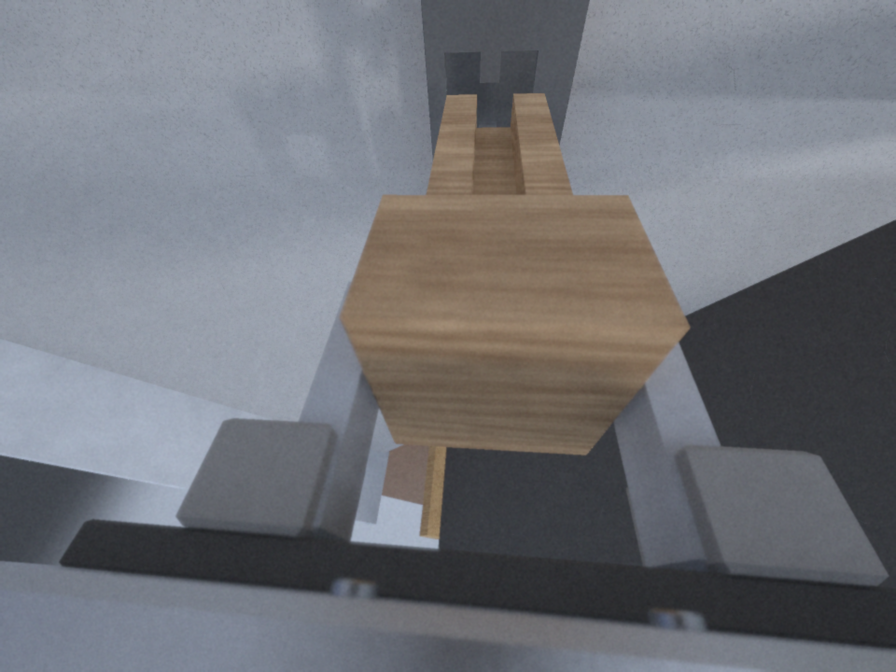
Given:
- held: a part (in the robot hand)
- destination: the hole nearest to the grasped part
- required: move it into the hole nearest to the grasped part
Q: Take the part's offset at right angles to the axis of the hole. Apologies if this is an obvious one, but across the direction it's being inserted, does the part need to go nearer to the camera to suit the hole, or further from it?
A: nearer

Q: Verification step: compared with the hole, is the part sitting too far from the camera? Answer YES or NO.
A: YES

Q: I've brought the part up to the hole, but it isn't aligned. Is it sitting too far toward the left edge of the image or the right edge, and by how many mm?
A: The right edge, 1.8 mm
